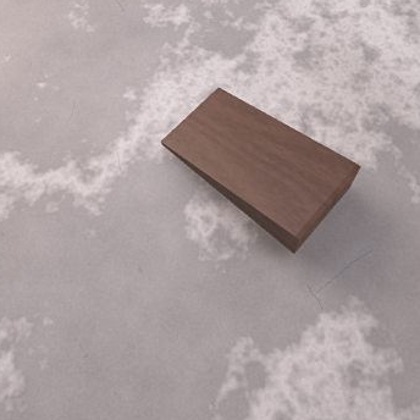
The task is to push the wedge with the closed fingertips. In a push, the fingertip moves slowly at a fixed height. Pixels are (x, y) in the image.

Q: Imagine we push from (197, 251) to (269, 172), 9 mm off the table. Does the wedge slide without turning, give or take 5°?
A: Yes.
